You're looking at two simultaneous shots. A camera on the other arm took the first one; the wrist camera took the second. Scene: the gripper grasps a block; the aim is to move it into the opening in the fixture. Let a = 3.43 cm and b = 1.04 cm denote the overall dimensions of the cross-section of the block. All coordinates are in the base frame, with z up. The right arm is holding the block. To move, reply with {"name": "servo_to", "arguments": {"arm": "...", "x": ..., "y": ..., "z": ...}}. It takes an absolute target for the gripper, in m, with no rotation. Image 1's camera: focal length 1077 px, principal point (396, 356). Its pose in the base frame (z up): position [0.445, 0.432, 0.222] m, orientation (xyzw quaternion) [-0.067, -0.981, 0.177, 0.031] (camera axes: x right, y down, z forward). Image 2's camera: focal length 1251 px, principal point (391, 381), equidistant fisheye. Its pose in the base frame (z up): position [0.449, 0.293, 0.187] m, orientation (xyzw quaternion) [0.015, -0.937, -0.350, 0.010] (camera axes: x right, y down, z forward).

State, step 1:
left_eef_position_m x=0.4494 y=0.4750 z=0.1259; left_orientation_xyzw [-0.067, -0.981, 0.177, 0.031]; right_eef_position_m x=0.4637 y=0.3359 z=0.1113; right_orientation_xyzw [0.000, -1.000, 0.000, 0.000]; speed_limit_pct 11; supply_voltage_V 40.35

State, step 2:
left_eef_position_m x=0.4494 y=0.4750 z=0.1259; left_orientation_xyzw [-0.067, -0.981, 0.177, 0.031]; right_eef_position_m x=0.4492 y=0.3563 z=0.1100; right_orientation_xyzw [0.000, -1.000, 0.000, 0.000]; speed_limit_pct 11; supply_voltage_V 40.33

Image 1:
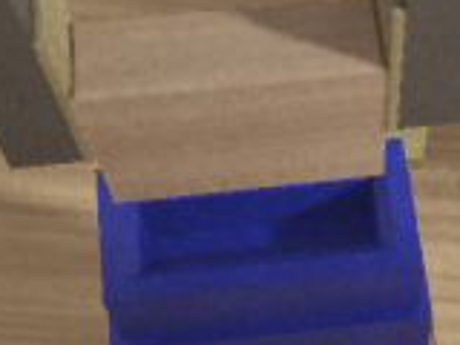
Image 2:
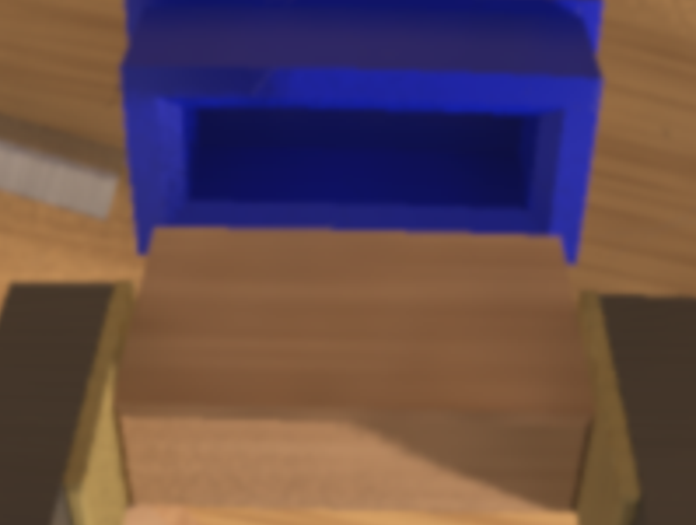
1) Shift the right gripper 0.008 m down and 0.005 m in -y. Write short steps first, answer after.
Now at x=0.4492 y=0.3563 z=0.1100
Move by x=0.0000 y=-0.0050 z=-0.0080
x: 0.4492 + 0.0000 = 0.4492
y: 0.3563 - 0.0050 = 0.3513
z: 0.1100 - 0.0080 = 0.1020
So: {"name": "servo_to", "arguments": {"arm": "right", "x": 0.4492, "y": 0.3513, "z": 0.1020}}
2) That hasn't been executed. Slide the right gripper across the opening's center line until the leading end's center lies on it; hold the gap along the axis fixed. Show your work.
Now at x=0.4492 y=0.3563 z=0.1100
Move by x=0.0000 y=-0.0003 z=0.0000
x: 0.4492 + 0.0000 = 0.4492
y: 0.3563 - 0.0003 = 0.3560
z: 0.1100 + 0.0000 = 0.1100
So: {"name": "servo_to", "arguments": {"arm": "right", "x": 0.4492, "y": 0.3560, "z": 0.1100}}
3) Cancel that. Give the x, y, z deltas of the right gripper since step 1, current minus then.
x=-0.0145 y=0.0204 z=-0.0013
